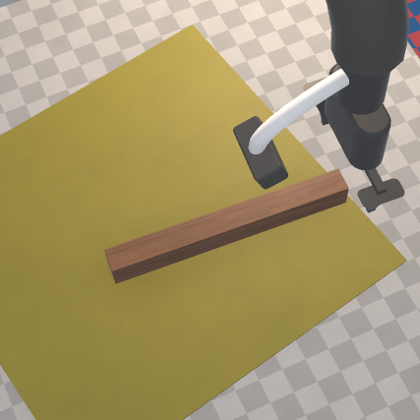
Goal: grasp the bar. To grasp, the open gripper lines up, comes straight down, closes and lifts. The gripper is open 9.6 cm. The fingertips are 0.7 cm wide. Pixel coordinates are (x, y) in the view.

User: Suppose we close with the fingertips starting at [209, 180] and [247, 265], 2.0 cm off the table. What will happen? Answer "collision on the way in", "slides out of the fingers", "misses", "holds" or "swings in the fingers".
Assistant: holds
